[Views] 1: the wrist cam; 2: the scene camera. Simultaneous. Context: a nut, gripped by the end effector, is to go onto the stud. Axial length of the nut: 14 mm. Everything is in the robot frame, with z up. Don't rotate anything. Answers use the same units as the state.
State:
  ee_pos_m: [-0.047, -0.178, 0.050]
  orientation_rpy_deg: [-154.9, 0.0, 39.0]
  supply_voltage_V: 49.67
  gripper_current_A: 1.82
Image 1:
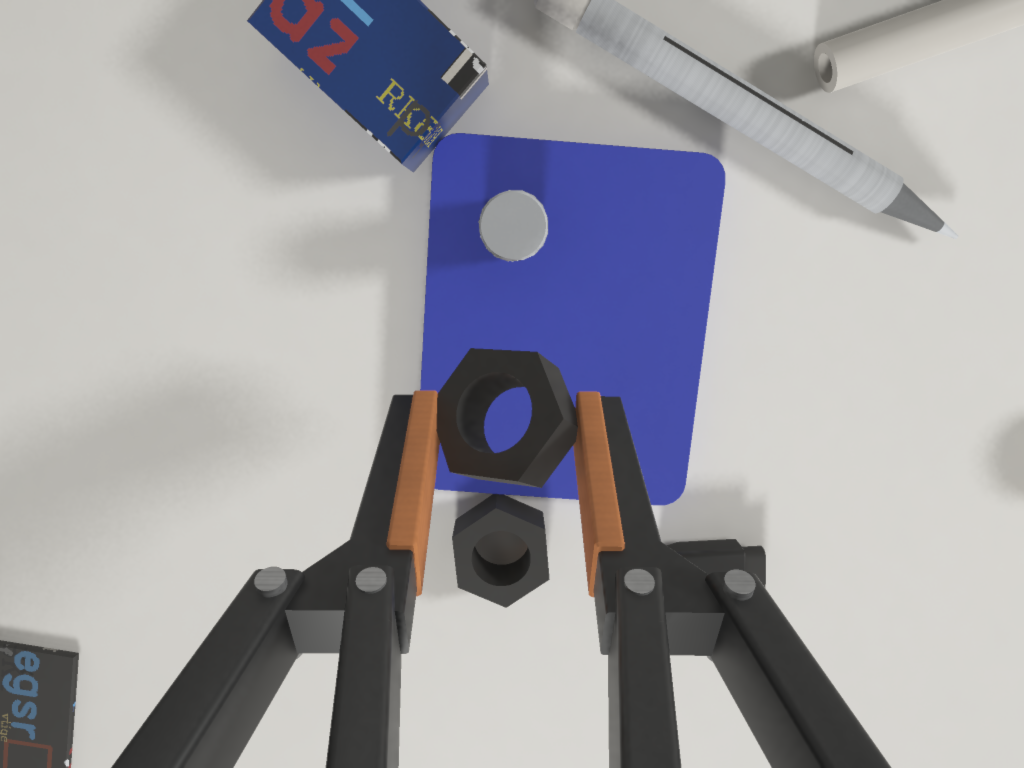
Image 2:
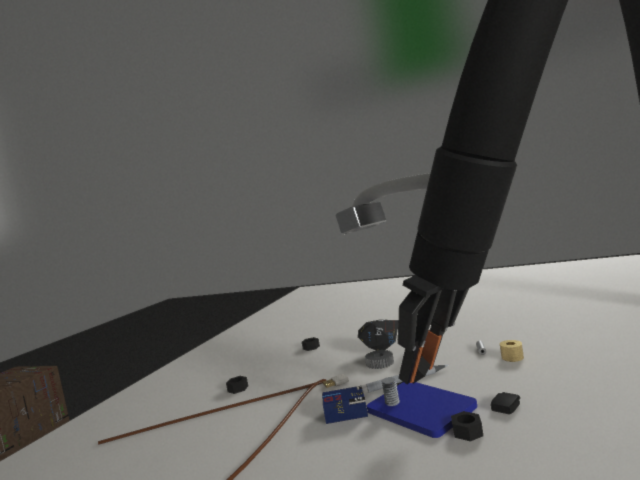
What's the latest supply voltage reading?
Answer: 49.67 V
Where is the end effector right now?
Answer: [-0.047, -0.178, 0.050]
